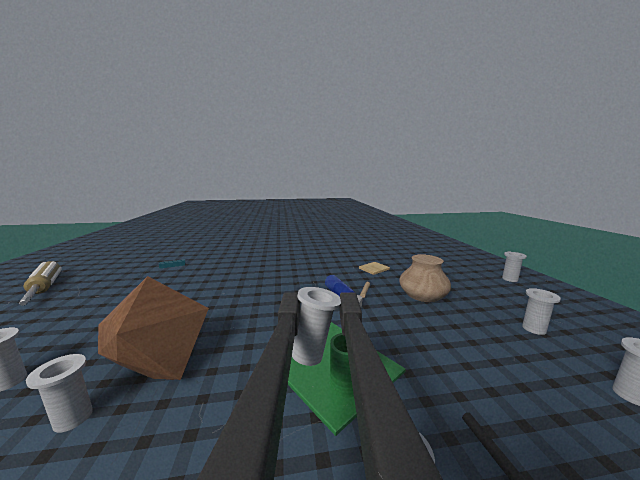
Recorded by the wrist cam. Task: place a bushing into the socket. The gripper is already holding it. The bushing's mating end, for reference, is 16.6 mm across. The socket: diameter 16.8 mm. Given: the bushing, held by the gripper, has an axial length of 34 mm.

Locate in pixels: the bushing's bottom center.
[306, 354]
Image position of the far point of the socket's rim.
[346, 334]
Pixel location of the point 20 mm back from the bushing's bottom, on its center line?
[314, 320]
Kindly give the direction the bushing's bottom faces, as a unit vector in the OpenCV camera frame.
[-0.21, 0.96, 0.17]
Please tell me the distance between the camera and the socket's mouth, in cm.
16.8 cm
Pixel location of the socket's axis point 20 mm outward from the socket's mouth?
[348, 313]
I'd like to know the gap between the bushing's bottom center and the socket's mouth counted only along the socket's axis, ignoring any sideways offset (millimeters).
7.5 mm
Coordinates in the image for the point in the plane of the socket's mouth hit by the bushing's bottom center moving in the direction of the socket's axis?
[306, 366]
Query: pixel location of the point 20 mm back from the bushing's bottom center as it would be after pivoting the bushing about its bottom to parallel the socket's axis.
[306, 321]
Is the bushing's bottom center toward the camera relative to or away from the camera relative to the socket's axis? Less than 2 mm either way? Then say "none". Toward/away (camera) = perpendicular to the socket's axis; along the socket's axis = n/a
Toward
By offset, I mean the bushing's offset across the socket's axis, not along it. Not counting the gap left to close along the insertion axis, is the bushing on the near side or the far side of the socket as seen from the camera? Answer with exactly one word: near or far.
near
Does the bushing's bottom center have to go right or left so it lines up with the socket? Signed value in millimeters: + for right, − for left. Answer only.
22.8
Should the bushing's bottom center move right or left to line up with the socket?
Right
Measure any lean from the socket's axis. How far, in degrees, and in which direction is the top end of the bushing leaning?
12° to the right
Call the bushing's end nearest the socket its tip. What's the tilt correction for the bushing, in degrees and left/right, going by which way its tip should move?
12° right
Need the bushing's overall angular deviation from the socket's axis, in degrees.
13°
